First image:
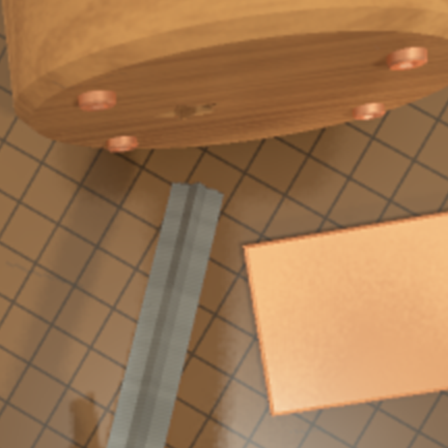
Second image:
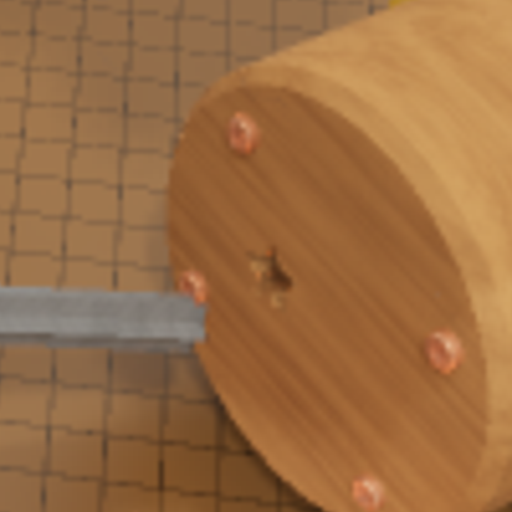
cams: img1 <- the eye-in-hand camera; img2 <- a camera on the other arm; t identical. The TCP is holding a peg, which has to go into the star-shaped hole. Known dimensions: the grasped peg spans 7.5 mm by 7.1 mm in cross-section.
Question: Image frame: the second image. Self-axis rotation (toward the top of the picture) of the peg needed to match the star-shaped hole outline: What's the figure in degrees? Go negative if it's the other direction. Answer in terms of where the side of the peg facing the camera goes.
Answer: 21
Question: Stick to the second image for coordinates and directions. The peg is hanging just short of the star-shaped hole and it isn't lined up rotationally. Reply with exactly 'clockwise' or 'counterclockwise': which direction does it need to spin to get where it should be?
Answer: counterclockwise
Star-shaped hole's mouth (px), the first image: [190, 111]
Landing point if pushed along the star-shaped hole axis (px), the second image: [263, 293]
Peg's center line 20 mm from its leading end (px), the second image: [55, 317]
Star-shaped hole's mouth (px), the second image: [270, 277]
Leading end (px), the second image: [197, 323]
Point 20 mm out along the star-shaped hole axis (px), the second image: [141, 334]
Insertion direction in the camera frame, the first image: [-0.11, -0.99, 0.02]
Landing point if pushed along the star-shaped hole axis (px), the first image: [190, 116]
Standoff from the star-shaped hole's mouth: 10.5 mm
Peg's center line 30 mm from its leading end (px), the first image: [150, 388]
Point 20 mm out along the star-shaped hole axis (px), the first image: [206, 251]
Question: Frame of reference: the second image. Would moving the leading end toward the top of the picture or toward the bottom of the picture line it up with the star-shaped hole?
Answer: Up
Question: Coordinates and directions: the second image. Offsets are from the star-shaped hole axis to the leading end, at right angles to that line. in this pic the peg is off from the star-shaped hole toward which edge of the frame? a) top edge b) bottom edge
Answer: b
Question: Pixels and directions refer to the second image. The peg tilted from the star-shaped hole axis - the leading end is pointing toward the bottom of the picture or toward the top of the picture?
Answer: Down
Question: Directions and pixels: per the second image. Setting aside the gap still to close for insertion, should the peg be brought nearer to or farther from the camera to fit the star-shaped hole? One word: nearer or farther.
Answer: nearer
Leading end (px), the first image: [198, 188]
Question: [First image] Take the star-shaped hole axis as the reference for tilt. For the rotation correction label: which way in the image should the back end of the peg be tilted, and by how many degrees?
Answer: Right, 19°
